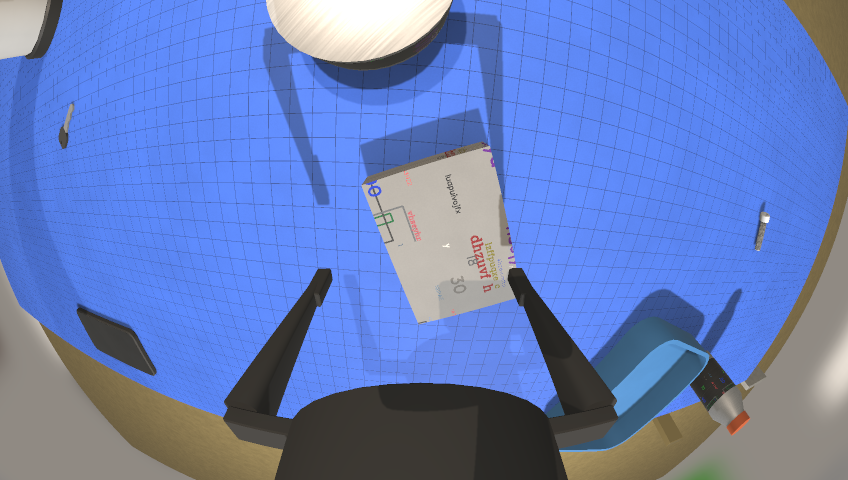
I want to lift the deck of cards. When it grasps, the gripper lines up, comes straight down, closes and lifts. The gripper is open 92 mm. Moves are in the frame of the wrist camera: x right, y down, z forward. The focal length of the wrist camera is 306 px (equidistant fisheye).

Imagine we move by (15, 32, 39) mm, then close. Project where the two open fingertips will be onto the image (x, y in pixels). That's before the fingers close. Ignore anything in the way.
(374, 316) and (512, 314)

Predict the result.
A finger catches its edge, and pushes it aside.

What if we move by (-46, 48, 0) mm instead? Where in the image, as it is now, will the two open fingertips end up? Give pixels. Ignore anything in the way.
(264, 353) and (420, 363)
